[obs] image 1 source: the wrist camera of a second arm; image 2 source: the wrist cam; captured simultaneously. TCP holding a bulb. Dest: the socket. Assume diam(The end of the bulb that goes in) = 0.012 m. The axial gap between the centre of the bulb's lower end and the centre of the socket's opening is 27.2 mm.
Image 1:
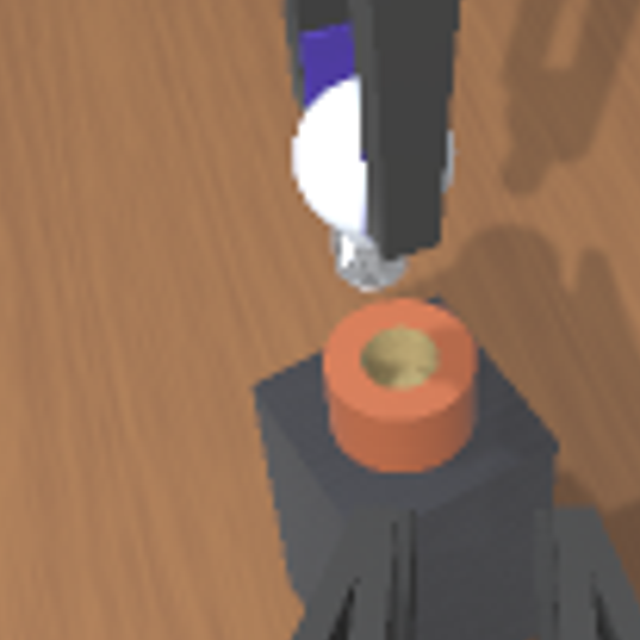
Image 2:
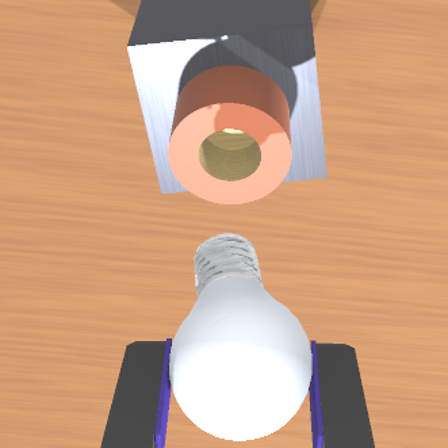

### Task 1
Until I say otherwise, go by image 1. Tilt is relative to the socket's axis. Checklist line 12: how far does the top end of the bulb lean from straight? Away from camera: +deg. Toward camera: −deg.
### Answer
-7°
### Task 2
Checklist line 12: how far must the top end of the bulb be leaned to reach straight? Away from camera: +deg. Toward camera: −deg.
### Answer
7°
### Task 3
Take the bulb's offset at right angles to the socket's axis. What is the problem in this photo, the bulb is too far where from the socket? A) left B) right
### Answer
A
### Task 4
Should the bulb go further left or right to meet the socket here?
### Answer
right
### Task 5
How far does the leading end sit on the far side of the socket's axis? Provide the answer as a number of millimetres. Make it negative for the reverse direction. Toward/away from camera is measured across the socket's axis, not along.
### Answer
-1.4
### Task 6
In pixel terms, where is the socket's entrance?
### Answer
[399, 357]
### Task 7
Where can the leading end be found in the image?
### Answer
[371, 259]
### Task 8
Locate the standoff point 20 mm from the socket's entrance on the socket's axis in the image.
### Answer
[396, 281]
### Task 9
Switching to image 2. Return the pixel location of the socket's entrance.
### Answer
[229, 155]
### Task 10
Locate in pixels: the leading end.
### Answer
[224, 256]
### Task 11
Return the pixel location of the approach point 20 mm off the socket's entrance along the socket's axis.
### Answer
[226, 215]
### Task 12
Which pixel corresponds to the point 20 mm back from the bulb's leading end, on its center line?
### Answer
[236, 335]
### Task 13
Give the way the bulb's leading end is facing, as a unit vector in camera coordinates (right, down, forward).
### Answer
[-0.15, -0.53, 0.84]
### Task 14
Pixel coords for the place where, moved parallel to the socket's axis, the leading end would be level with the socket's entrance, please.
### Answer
[229, 171]
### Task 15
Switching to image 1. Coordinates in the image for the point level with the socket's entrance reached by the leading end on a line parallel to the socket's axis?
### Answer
[378, 365]
